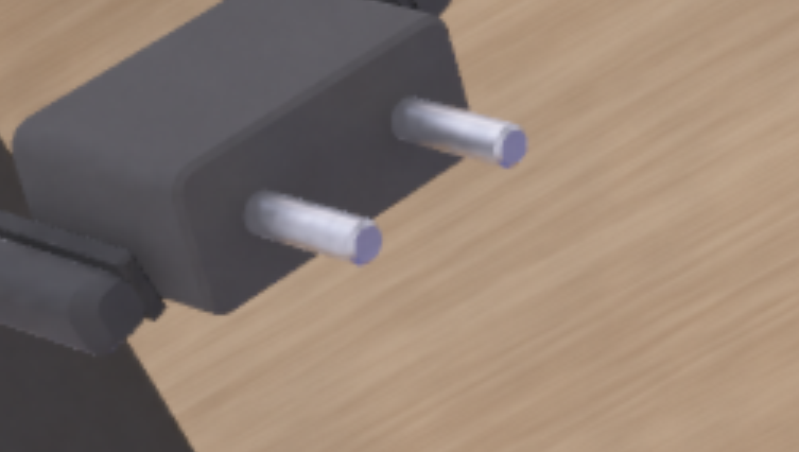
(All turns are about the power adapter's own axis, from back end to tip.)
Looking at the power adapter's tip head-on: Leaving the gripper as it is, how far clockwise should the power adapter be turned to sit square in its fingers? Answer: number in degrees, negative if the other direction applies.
-15
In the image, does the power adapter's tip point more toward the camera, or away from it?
toward
